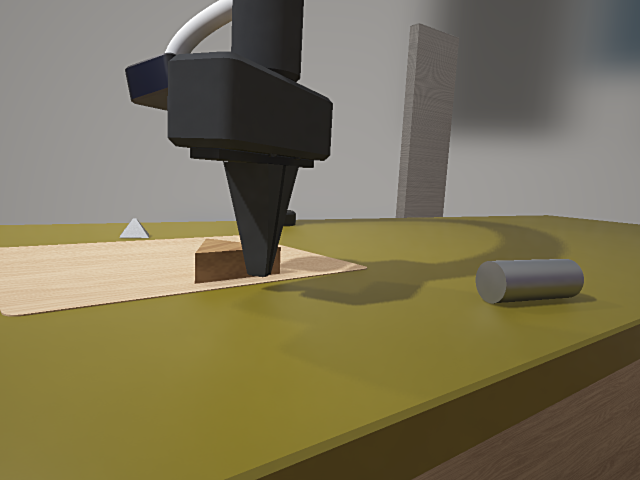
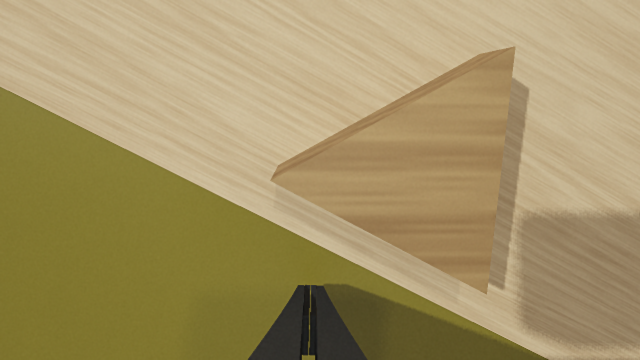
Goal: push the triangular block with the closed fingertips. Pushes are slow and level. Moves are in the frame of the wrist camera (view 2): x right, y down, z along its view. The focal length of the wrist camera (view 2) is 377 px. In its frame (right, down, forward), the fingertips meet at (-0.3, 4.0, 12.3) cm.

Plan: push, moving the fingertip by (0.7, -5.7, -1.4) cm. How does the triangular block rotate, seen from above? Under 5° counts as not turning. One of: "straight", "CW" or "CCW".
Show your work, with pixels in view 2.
The push goes from (310, 302) to (332, 120).
In view 2, it goes mostly up.
The center of mass is at (413, 172).
The push's line passes left of the center of mass.
Pushing up, left of the center of mass, turns it clockwise.
Answer: CW

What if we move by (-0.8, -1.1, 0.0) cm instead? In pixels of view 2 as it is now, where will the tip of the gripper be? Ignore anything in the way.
(286, 269)
